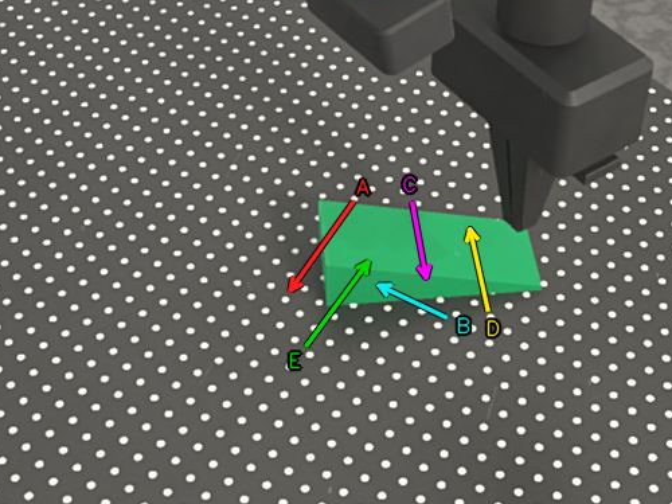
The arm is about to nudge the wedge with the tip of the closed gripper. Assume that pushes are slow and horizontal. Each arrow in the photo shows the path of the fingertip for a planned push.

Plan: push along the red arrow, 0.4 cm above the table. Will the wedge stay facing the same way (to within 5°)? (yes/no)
no

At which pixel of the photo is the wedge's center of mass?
(400, 253)

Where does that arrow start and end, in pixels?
From (352, 202) to (290, 290)
